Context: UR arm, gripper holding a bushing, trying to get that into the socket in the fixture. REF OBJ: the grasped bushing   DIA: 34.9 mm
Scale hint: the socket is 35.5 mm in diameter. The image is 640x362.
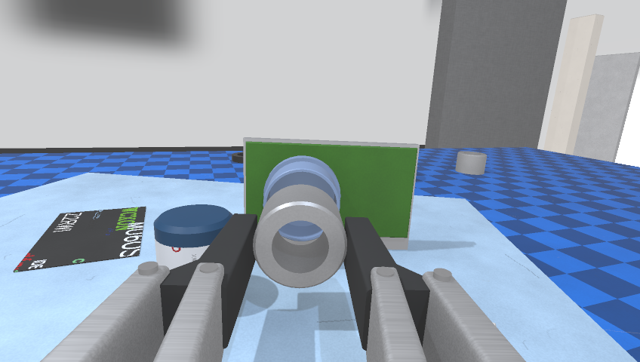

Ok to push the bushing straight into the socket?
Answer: Yes. It's lined up and straight, so push it straight in.
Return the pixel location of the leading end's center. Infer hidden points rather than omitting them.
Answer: x=300, y=222
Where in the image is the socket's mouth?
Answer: x=301, y=206
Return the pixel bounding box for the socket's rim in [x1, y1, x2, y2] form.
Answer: [266, 171, 336, 238]
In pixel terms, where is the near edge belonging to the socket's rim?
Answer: x=303, y=171
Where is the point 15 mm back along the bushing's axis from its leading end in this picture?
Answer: x=300, y=236
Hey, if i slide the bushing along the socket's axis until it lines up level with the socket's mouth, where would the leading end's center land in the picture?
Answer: x=301, y=206
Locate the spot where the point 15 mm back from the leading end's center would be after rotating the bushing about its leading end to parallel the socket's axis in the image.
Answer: x=300, y=236
